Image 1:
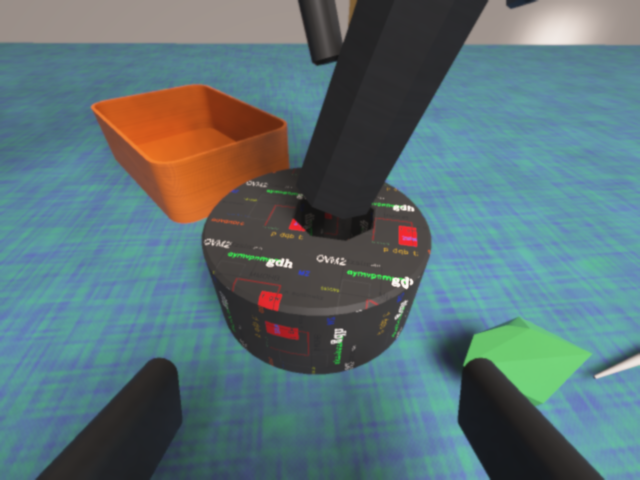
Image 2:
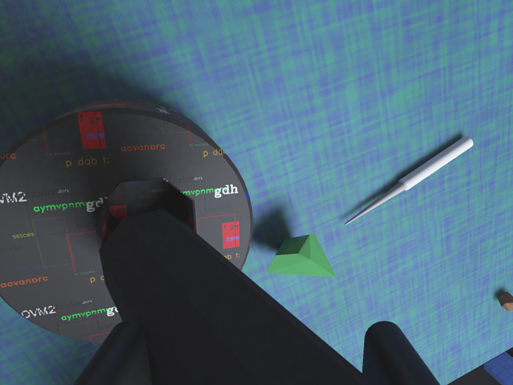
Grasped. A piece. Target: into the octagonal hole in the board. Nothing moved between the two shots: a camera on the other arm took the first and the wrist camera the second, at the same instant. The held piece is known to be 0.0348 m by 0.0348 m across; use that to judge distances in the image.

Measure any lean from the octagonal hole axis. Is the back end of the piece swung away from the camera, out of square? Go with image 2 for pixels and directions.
No
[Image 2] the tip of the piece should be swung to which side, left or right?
right
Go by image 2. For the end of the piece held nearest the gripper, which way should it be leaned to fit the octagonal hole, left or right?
left
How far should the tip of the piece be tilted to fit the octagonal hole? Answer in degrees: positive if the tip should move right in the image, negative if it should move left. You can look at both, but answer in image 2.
+18°
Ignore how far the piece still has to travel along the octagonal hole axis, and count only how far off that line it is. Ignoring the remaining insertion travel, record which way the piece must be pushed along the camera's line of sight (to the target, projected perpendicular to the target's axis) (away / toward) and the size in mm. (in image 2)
Toward, 5.3 mm
